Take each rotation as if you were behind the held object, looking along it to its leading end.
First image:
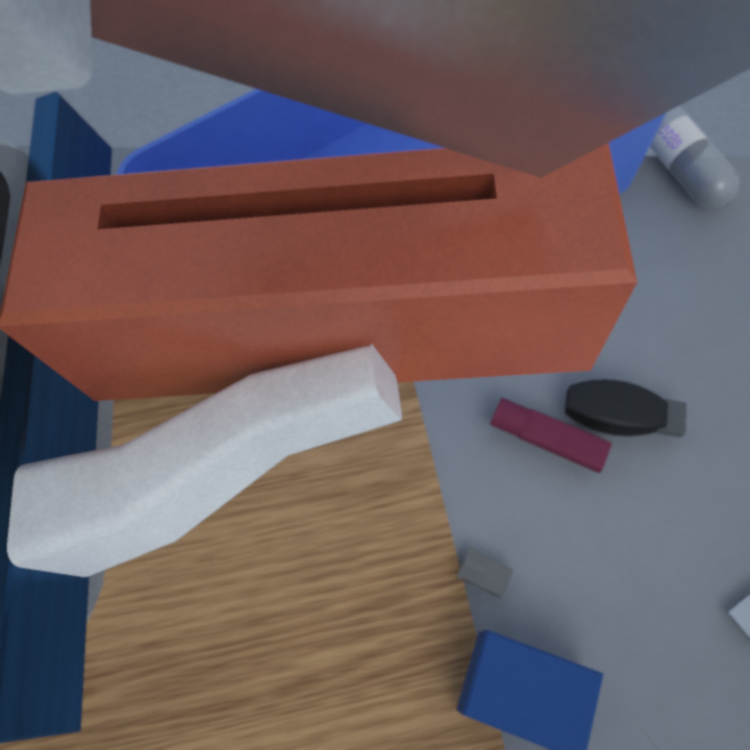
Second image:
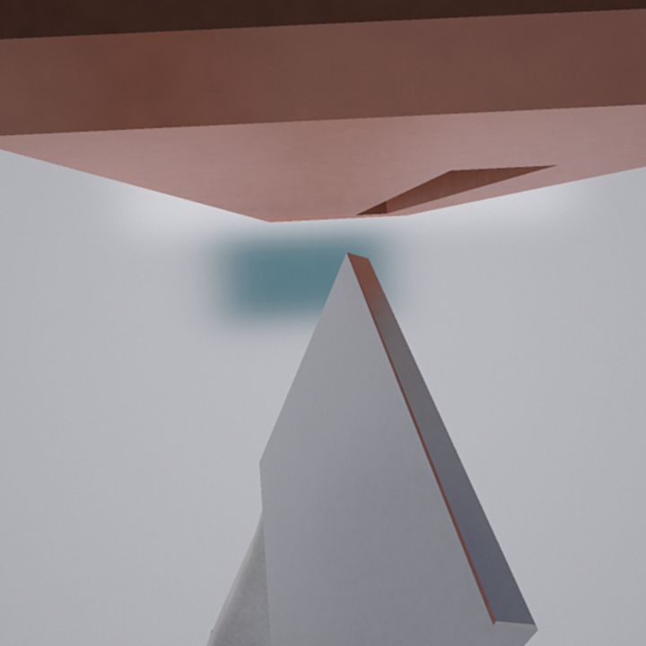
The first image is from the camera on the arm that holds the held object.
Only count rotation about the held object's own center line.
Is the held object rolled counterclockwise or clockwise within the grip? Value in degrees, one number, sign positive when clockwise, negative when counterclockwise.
15
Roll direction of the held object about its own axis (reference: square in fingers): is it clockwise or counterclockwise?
clockwise
